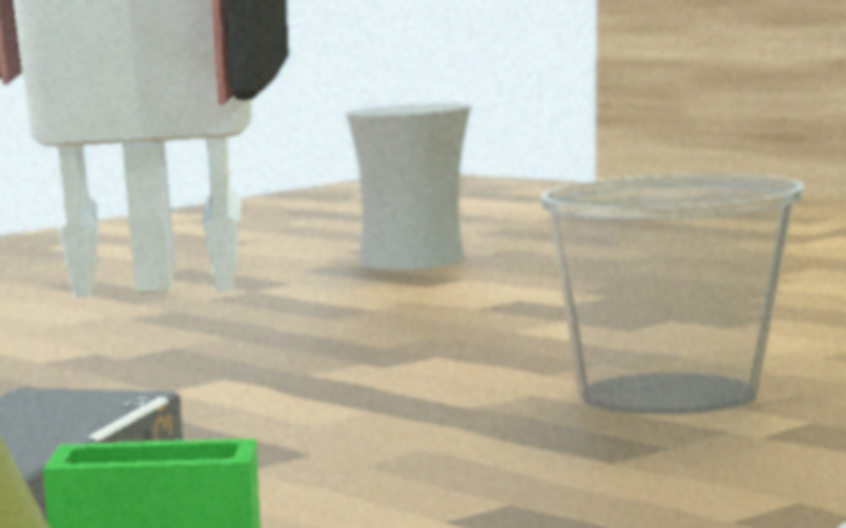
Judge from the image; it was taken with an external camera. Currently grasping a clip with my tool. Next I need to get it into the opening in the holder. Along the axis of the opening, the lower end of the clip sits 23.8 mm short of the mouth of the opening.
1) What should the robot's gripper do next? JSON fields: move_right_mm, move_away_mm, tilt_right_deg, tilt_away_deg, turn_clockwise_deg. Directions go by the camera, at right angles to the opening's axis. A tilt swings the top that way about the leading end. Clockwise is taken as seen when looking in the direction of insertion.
{"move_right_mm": -1.8, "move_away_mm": 9.9, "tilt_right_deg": 1, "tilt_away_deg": 18, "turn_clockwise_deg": 1}

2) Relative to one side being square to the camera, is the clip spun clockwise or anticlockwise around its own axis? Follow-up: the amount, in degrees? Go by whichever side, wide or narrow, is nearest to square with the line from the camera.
6° clockwise

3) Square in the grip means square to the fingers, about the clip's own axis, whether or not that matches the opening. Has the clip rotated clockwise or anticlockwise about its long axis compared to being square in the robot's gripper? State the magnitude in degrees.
21° anticlockwise
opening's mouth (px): (151, 453)
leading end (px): (155, 279)
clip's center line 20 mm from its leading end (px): (142, 121)
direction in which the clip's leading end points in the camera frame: [0.10, 0.82, 0.57]
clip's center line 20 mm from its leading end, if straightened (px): (145, 108)
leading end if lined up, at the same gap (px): (139, 267)
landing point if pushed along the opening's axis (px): (167, 471)
